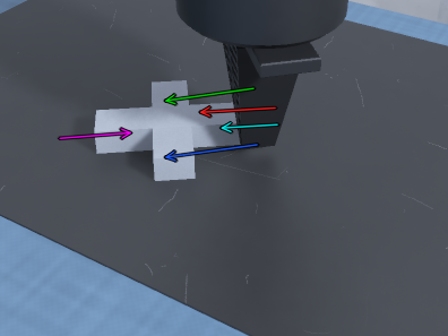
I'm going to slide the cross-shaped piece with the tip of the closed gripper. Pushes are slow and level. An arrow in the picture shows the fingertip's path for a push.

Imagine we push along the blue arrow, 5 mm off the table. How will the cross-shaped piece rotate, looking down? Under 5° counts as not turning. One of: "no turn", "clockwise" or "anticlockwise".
clockwise
